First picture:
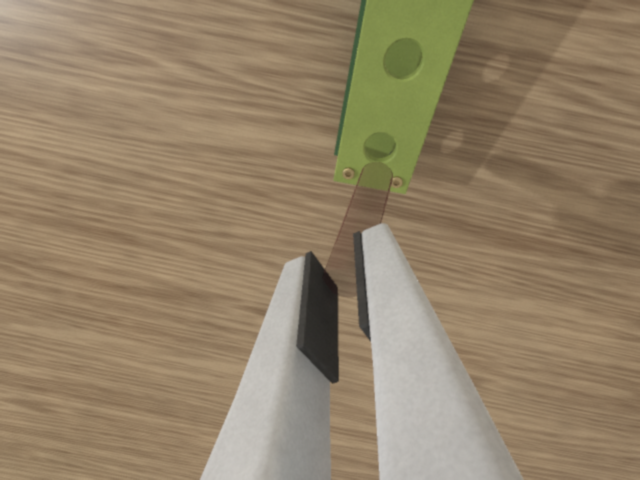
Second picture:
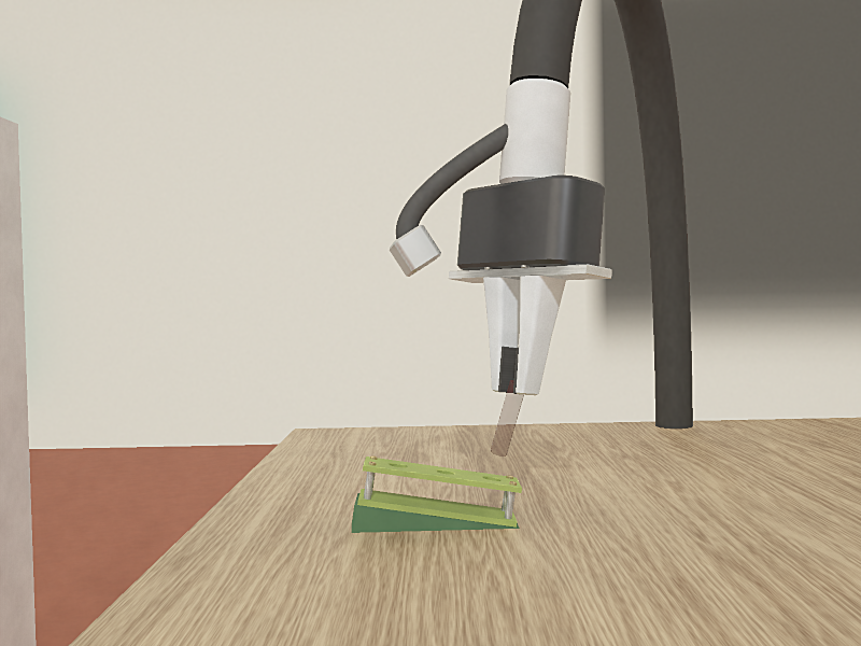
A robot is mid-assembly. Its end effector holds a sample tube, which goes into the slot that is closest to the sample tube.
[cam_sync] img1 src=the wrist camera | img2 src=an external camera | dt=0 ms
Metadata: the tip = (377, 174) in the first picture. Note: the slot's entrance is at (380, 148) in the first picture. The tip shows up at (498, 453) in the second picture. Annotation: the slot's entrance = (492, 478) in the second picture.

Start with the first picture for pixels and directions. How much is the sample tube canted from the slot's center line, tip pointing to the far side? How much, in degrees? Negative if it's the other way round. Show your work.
Tip at (377, 174)
30 mm back along its center line: (358, 232)
If it were straight, that would be at (376, 228)
The difference has a component of 5.8 px to the far side
At about 2.68 px/mm, that's 5.8 / 2.68 = 2.2 mm
Its back end leans asin(2.2 / 30) = 4° that way, so its tip points to the near side
Answer: -4

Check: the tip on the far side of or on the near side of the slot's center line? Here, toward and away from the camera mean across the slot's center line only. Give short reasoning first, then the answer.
The first picture: tip at (377, 174), slot at (380, 148)
The second picture: tip at (498, 453), slot at (492, 478)
Let g be the gap along the axis, d the offset away from the first picture's camera, and s the offset to the right in the first picture
s ≈ -1.0 mm
In the first picture it looks 8.7 mm out along the axis: 0.45 g + 0.89 d + 0.01 s = 8.7
In the second picture it looks 16.7 mm out along the axis: 0.98 g + 0.07 d + 0.18 s = 16.7
Solving: g = 17.1 mm, d = 1.1 mm
Answer: far side

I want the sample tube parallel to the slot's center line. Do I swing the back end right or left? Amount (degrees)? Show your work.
Tip at (377, 174)
30 mm back along its center line: (358, 232)
If it were straight, that would be at (376, 228)
The difference has a component of 18.2 px left
At about 3.48 px/mm, that's 18.2 / 3.48 = 5.2 mm
Its back end leans asin(5.2 / 30) = 10° that way, so its tip points right
Answer: right, 10 deg
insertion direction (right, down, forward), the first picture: [0.12, -0.65, 0.75]
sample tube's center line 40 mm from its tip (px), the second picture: (514, 396)
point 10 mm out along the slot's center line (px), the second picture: (494, 463)
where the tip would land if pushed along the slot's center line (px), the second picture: (494, 479)
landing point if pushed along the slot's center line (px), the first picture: (377, 151)
